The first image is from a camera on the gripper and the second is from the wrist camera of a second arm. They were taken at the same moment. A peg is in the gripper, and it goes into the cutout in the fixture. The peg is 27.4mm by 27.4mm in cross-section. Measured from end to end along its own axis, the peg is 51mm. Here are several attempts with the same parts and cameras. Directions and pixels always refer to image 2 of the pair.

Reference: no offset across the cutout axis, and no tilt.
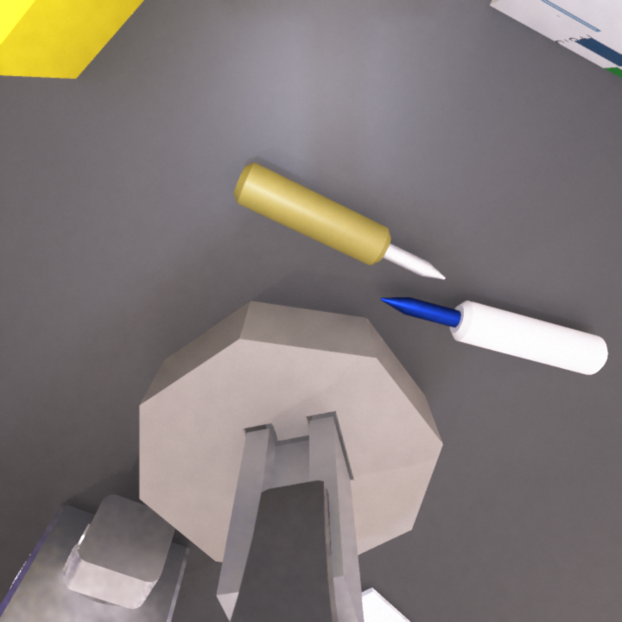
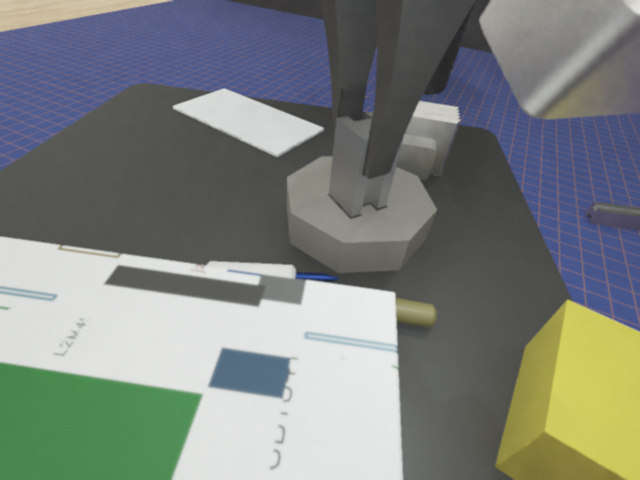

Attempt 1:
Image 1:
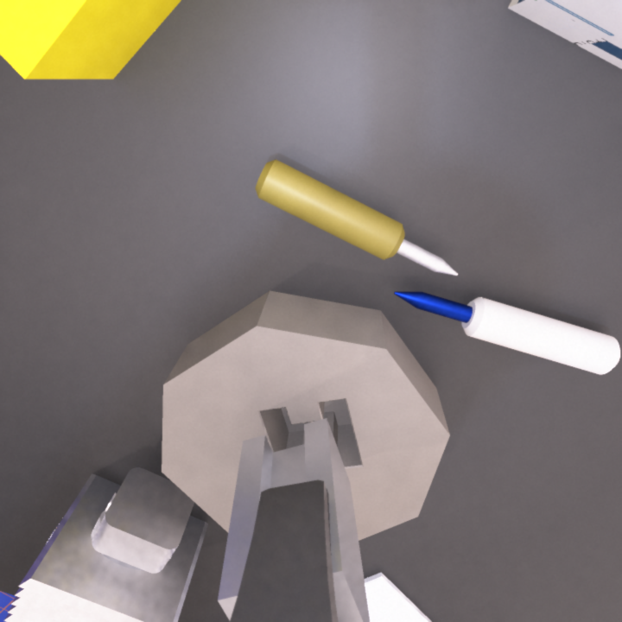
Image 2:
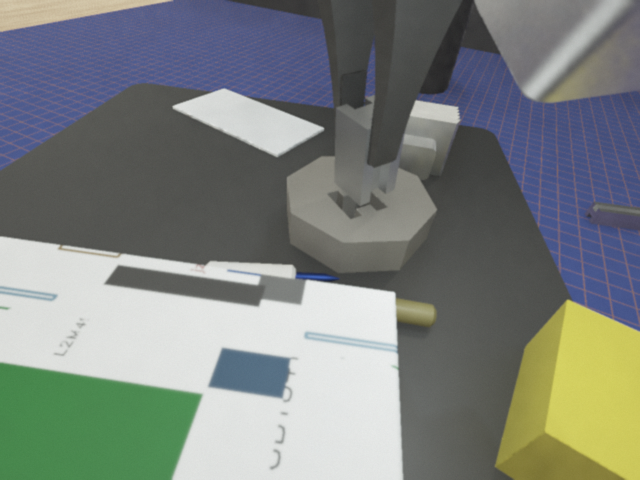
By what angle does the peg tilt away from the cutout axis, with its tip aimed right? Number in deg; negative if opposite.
4
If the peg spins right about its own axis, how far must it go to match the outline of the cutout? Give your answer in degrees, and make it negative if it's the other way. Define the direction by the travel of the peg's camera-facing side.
-4
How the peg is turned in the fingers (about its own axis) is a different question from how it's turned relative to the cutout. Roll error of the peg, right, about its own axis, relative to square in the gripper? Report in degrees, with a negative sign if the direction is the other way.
4
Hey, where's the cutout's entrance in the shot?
[356, 199]
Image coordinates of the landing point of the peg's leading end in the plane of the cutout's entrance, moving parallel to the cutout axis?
[361, 198]
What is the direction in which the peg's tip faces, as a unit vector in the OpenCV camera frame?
[0.01, 0.68, 0.74]
